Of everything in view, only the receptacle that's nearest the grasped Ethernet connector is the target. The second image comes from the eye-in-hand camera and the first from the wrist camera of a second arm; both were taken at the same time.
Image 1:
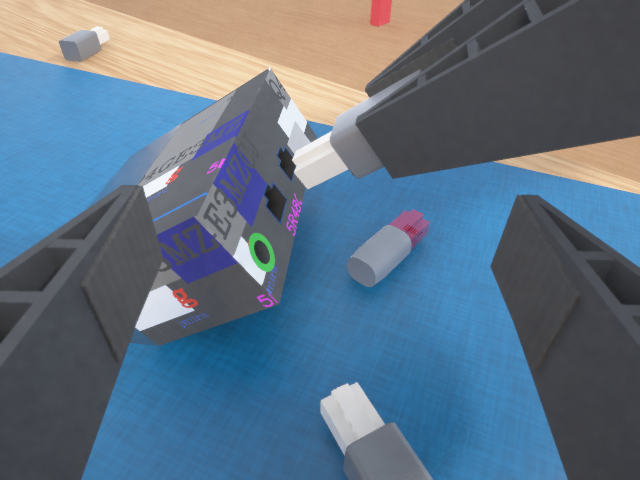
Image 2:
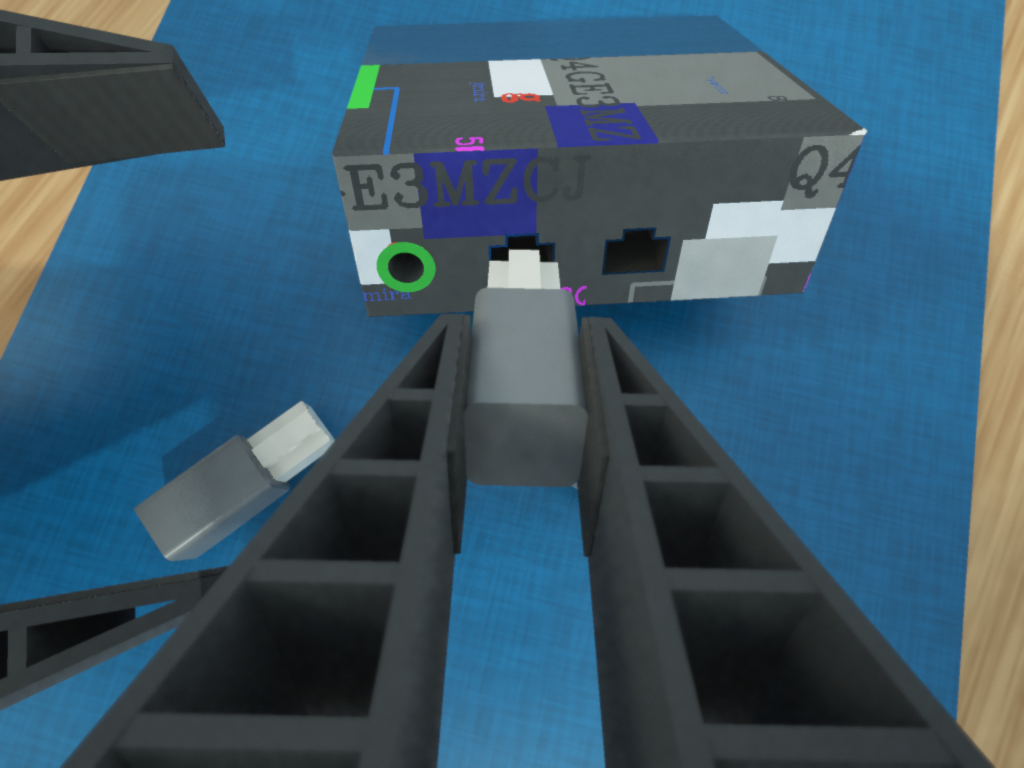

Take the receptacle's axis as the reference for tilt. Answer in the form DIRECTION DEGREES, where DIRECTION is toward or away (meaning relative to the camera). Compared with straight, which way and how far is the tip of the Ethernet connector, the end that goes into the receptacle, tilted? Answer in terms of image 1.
away 6
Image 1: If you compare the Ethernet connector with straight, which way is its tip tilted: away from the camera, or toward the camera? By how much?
Away from the camera, 6 degrees
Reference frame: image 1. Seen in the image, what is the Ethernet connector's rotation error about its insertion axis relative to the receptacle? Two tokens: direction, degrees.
clockwise 2
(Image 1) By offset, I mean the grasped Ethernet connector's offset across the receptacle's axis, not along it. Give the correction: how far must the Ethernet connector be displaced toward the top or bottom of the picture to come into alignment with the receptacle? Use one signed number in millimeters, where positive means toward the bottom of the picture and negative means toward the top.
+5.3 mm
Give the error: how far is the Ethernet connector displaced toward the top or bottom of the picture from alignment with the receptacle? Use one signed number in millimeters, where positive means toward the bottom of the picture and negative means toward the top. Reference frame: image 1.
-5.3 mm
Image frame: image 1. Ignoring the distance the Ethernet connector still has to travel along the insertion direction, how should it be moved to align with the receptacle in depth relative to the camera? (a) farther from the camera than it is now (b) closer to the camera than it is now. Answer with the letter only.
a
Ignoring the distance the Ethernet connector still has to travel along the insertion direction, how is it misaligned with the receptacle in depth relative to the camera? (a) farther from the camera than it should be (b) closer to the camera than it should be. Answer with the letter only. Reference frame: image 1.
b
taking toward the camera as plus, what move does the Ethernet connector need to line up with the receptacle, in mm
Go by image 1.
-4.0 mm
